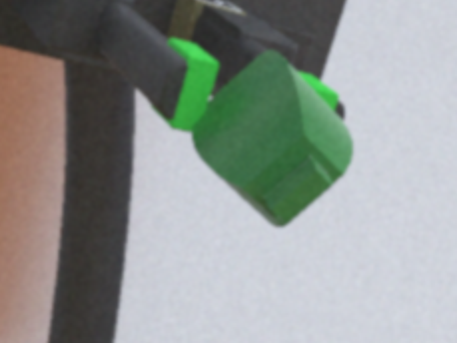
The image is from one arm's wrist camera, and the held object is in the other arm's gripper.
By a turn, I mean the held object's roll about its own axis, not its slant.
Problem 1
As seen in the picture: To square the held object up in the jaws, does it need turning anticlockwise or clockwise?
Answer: Anticlockwise

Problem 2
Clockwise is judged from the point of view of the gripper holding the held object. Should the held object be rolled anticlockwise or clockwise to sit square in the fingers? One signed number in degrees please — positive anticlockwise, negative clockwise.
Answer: -29
